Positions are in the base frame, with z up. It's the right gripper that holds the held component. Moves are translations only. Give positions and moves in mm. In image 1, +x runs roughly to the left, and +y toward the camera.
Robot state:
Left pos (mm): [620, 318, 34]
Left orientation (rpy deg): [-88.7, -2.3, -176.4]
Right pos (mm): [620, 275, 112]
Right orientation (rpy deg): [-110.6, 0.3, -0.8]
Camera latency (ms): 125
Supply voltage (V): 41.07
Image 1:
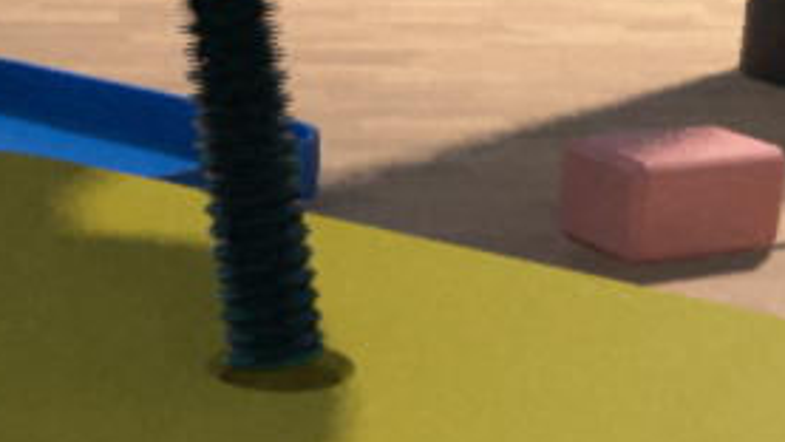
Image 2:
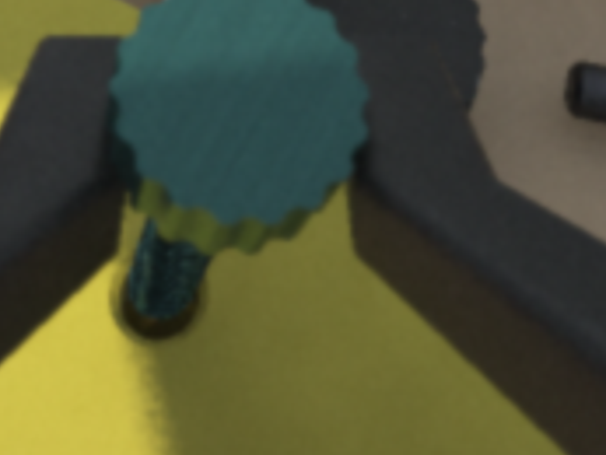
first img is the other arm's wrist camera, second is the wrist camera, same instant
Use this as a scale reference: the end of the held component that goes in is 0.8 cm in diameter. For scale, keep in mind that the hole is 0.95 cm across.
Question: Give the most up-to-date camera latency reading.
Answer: 125 ms

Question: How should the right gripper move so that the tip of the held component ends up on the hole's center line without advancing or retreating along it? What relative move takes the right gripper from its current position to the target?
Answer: [0, -1, 0]
